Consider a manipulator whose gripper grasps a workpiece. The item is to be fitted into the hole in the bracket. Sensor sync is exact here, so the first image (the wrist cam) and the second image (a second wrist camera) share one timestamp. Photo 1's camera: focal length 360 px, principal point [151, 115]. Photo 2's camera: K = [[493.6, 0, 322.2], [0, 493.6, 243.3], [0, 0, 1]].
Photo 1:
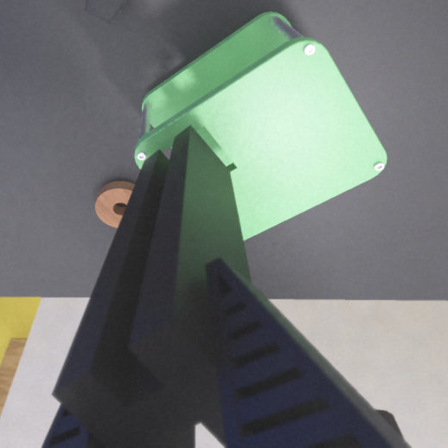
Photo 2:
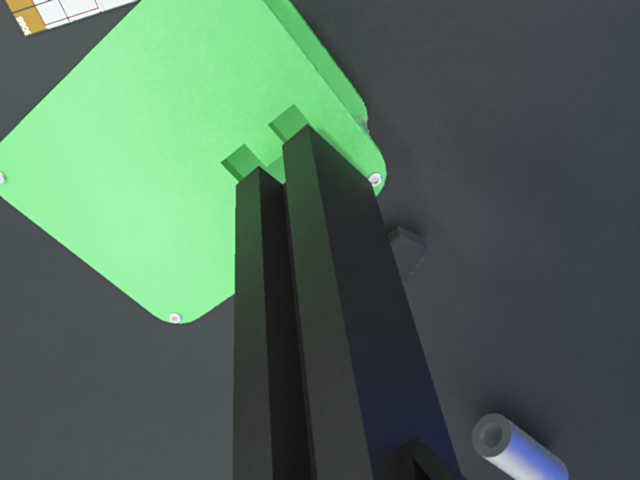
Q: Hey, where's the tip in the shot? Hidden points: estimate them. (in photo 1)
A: [186, 165]
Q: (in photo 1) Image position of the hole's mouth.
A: [196, 162]
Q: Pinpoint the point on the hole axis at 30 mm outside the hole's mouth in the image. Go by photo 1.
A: [201, 206]
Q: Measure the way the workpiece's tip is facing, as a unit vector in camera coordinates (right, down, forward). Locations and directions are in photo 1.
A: [0.13, -0.26, 0.96]
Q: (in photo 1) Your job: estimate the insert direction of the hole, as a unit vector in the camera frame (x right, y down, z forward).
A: [0.04, -0.45, 0.89]
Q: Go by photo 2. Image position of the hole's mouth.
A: [287, 169]
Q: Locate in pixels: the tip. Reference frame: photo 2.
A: [304, 183]
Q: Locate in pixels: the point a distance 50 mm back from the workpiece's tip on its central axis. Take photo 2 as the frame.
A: [326, 330]
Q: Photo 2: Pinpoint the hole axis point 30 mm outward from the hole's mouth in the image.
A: [284, 222]
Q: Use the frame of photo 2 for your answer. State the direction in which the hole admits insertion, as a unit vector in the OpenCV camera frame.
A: [-0.03, -0.54, 0.84]
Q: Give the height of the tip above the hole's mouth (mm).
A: 5 mm
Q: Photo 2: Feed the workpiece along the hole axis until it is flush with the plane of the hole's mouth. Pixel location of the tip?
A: [304, 175]
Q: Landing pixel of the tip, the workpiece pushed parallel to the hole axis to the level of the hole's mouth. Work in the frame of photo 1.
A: [186, 158]
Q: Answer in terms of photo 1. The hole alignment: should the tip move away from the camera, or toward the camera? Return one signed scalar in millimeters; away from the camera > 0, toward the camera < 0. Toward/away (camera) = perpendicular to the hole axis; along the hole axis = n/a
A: +2
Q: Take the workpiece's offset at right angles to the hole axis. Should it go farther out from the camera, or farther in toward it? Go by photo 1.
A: Farther out from the camera, 2 mm.
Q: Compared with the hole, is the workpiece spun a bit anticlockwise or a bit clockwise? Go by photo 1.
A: anticlockwise
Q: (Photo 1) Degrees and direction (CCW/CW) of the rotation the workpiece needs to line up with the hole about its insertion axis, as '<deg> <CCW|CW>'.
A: 4 CW
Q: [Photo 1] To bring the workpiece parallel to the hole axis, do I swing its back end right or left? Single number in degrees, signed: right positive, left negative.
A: +3
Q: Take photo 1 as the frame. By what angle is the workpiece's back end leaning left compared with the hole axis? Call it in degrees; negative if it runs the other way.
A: +3
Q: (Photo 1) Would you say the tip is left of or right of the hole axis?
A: Left
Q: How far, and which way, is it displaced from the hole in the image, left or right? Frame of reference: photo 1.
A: 5 mm left
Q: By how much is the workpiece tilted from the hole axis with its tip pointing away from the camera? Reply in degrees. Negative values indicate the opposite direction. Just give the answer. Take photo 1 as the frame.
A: +13
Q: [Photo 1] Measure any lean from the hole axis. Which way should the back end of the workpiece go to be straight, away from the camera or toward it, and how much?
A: Away from the camera, 13 degrees.
